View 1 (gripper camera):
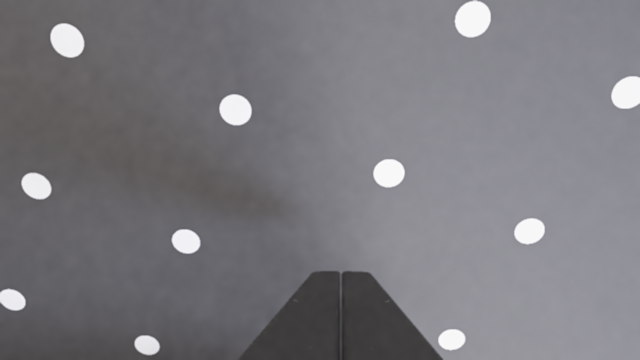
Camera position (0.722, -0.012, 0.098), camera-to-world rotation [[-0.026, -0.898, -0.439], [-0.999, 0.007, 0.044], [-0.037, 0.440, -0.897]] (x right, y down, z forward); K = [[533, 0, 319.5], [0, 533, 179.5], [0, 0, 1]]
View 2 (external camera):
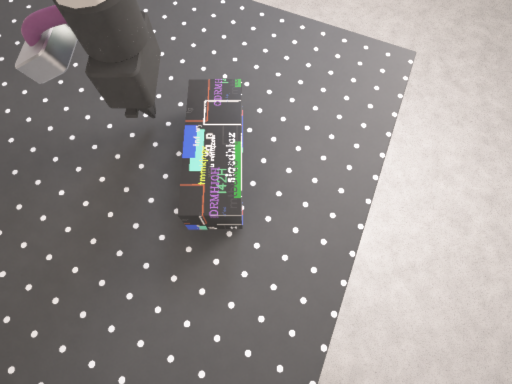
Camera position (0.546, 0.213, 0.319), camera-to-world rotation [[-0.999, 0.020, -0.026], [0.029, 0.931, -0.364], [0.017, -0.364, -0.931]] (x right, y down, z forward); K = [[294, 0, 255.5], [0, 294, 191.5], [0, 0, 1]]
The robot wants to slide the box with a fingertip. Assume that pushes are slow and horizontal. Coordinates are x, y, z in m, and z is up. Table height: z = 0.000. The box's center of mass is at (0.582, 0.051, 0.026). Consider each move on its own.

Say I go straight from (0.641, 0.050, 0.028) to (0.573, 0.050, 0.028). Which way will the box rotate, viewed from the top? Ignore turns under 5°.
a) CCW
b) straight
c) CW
b

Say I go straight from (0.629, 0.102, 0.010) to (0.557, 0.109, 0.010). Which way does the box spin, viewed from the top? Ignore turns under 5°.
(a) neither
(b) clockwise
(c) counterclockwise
c

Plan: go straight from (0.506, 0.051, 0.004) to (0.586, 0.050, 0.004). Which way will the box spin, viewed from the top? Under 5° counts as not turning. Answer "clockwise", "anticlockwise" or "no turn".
no turn

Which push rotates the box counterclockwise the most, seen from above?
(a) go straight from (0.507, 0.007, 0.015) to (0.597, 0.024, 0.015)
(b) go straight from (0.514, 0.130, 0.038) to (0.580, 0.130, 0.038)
(a)

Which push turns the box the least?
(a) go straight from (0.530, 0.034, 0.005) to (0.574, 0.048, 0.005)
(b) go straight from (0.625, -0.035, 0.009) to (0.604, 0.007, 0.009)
(a)

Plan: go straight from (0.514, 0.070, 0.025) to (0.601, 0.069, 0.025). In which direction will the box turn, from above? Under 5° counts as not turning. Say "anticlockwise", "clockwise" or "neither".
clockwise

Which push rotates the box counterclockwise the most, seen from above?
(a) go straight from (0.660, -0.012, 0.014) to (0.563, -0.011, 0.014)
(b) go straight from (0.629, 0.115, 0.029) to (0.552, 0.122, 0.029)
(b)

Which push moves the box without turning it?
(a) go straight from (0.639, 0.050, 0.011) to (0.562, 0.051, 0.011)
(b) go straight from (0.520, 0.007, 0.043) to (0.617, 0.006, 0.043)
(a)
